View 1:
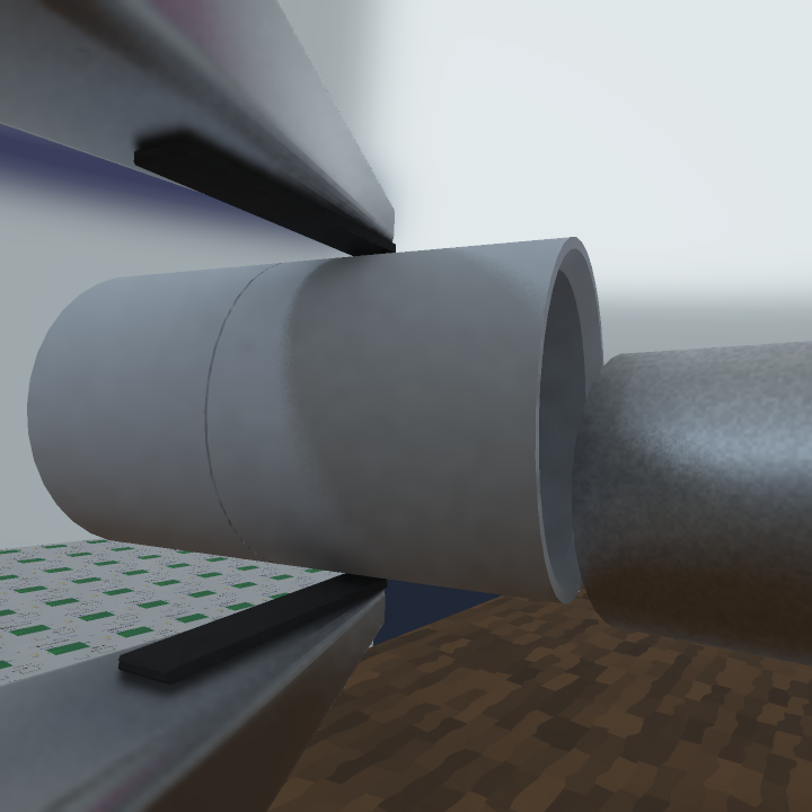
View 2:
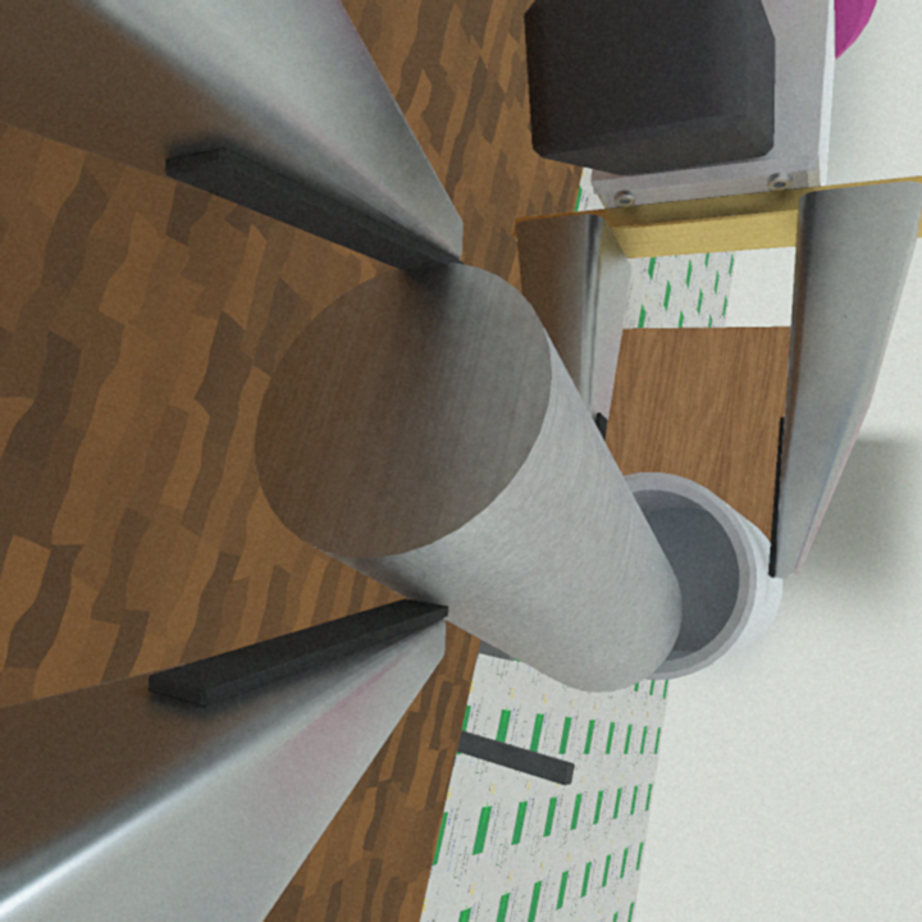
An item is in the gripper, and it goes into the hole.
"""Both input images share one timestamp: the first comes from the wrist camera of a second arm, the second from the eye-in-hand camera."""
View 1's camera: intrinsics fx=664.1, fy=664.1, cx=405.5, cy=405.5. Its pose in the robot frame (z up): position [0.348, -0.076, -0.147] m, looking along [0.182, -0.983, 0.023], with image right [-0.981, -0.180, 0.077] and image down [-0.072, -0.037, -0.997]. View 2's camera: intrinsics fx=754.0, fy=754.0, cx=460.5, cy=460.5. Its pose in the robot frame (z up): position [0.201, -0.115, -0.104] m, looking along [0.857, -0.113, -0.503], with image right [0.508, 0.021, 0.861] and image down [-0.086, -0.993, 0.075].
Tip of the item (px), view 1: [630, 488]
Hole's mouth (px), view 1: [578, 419]
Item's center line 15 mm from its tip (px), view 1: [772, 497]
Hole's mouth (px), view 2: [647, 573]
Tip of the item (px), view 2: [596, 606]
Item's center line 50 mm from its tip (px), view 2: [512, 520]
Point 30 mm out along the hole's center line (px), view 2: [603, 568]
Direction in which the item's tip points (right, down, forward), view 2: [0.38, 0.40, 0.84]
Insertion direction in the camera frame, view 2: [0.45, 0.16, 0.88]
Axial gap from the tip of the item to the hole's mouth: 4.9 mm
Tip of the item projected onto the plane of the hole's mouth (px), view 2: [603, 606]
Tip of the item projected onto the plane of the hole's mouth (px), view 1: [587, 485]
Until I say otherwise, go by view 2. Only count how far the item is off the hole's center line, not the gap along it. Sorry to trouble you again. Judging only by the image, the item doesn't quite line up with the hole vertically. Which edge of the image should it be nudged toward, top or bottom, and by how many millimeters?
Top, 6.2 mm
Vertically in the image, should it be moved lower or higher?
Higher
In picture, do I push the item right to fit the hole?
Yes
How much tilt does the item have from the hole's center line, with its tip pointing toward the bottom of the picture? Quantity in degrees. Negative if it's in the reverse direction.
14.0
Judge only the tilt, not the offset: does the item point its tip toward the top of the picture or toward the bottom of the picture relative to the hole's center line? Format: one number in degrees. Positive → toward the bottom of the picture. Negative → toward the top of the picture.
14.0
